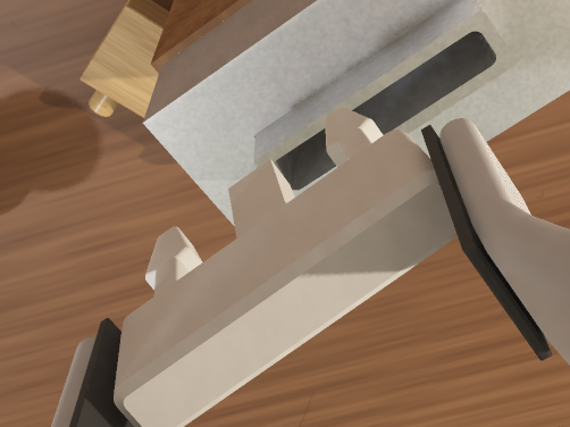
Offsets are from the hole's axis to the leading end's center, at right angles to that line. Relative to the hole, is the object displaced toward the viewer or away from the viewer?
Away from the viewer
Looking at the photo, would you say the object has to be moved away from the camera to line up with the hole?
No
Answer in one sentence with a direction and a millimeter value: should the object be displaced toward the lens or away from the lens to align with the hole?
It should be displaced 3 mm toward the lens.
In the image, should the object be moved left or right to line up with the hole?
Right
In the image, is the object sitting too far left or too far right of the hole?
Left
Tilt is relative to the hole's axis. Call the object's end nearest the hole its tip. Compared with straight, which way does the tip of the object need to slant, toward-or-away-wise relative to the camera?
Toward the camera
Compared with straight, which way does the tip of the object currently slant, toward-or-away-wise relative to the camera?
Away from the camera
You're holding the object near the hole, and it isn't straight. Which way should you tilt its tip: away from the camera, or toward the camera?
toward
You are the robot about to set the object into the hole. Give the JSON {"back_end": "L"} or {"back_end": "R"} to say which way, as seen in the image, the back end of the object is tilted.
{"back_end": "R"}
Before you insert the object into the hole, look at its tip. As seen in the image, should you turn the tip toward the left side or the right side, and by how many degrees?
The right side, 7 degrees
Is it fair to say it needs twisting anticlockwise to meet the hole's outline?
Yes
